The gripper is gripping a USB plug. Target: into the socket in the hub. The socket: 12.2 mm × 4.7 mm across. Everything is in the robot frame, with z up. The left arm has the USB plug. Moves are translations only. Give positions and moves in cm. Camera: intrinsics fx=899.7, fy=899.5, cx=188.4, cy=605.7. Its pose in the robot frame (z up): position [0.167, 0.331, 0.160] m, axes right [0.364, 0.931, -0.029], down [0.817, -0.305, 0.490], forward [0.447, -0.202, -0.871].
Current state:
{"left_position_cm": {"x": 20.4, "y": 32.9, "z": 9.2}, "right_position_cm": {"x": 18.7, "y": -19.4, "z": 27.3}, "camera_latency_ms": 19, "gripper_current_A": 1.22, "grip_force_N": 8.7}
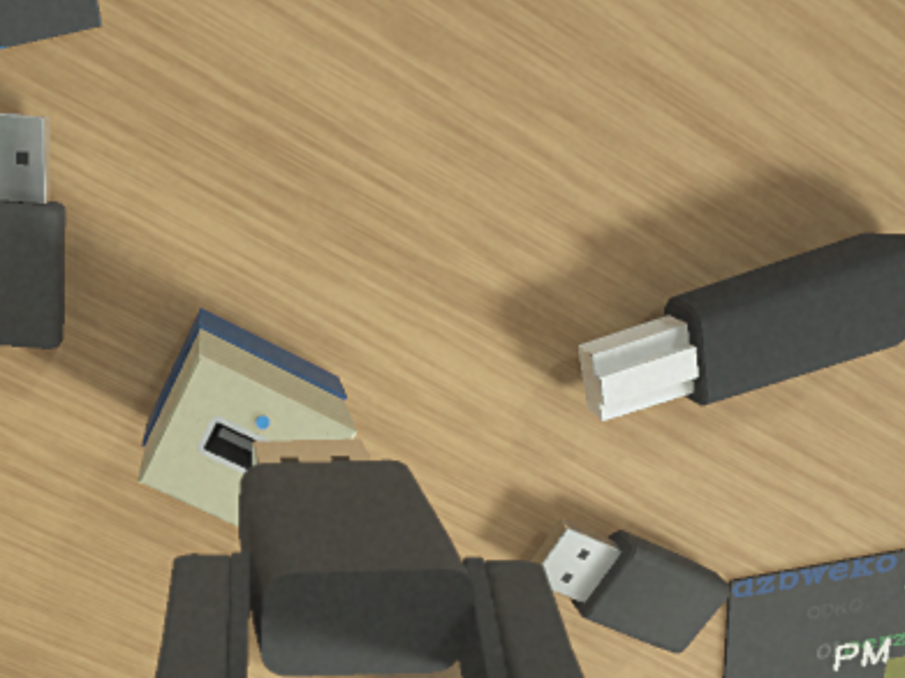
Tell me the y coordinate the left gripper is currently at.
32.9 cm

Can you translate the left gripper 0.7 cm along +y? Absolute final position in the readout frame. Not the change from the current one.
{"x": 20.4, "y": 33.6, "z": 9.2}

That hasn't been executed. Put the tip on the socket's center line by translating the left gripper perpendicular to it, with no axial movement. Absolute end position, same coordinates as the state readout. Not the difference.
{"x": 21.2, "y": 32.0, "z": 9.2}
